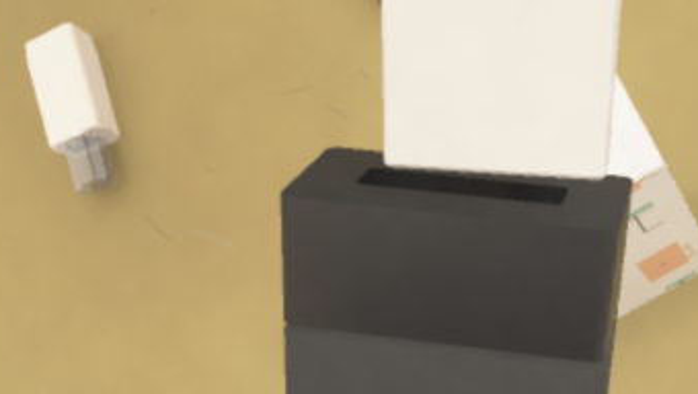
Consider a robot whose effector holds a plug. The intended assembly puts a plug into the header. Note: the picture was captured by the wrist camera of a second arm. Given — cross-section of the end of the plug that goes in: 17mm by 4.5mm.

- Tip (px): (497, 165)
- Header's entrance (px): (462, 185)
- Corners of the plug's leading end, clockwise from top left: (396, 151), (609, 164), (604, 181), (383, 167)
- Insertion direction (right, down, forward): [-0.04, 0.86, 0.52]
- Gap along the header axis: 4.2 mm
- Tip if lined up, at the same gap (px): (465, 135)
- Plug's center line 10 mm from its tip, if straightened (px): (505, 30)
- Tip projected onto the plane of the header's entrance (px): (493, 218)

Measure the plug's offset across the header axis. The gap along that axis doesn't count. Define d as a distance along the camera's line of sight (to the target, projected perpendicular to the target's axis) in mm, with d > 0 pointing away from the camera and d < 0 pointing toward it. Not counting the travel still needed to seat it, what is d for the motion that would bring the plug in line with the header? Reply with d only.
8.1

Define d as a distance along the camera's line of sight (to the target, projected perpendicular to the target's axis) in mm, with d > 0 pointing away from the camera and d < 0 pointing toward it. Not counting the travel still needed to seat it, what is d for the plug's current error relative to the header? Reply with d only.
-8.1

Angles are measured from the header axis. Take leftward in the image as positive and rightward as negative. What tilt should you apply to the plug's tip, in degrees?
2°

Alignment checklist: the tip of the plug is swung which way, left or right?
right
